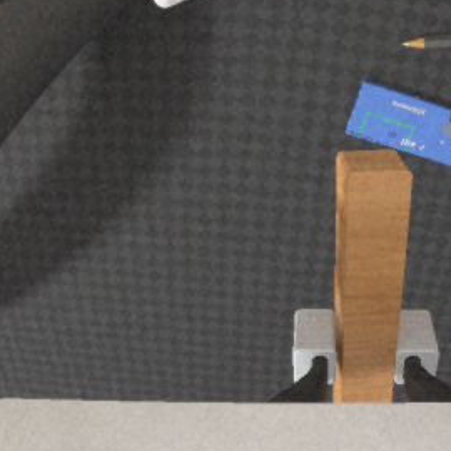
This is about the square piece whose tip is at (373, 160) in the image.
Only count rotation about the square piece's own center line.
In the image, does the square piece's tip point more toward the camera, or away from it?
toward
